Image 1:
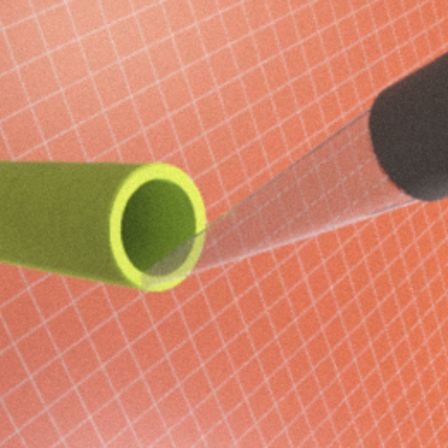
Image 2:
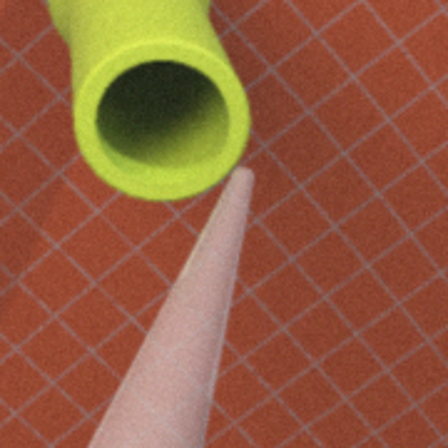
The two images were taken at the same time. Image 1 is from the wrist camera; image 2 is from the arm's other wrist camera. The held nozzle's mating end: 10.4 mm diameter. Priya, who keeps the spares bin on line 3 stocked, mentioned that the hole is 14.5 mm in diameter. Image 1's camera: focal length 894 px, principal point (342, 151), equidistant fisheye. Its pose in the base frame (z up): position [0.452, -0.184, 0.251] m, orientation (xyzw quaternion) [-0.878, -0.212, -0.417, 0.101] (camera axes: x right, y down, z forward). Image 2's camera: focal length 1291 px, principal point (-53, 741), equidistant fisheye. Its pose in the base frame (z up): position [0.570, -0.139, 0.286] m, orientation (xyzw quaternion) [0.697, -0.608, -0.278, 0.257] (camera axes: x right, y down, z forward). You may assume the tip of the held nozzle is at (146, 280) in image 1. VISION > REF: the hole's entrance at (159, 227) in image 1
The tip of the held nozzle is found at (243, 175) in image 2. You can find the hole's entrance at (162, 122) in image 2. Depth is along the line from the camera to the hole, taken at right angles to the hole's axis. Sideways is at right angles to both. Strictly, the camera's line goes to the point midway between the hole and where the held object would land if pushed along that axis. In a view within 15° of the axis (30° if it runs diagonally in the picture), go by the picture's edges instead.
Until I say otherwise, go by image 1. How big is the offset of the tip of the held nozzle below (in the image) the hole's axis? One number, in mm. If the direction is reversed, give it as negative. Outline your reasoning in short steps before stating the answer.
Tip at (146, 280), hole at (159, 227)
Gap along the axis ≈ 5.0 mm
Pushed straight in, it lands at (124, 276)
Its miss has a component of 53.3 px down in the image
Scale that way ≈ 6.91 px/mm
Offset = 53.3 / 6.91 = 7.7 mm
Final answer: 7.7

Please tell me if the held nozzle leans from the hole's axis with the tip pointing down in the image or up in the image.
Down

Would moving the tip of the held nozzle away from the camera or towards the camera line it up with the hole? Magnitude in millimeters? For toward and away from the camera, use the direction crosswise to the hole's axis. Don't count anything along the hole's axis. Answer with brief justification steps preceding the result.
Image 1: tip at (146, 280), hole at (159, 227)
Image 2: tip at (243, 175), hole at (162, 122)
Let g be the gap along the axis, d the offset away from image 1's camera, and s the offset downward in image 1
s ≈ 7.7 mm
In image 1 it looks -1.2 mm out along the axis: 0.63 g + 0.77 d - 0.04 s = -1.2
In image 2 it looks 7.3 mm out along the axis: 0.3 g - 0.95 d + 0.11 s = 7.3
Solving: g = 5.0 mm, d = -5.2 mm
Final answer: Away, 5.2 mm

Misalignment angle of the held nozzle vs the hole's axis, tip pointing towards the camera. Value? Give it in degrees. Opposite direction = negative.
-12
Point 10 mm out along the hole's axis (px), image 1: (205, 232)
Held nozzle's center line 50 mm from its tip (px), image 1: (387, 157)
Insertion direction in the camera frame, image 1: [-0.78, 0.00, 0.63]
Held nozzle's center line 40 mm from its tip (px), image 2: (156, 424)
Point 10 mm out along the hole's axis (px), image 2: (169, 150)
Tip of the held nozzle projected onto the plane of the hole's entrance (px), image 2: (238, 160)
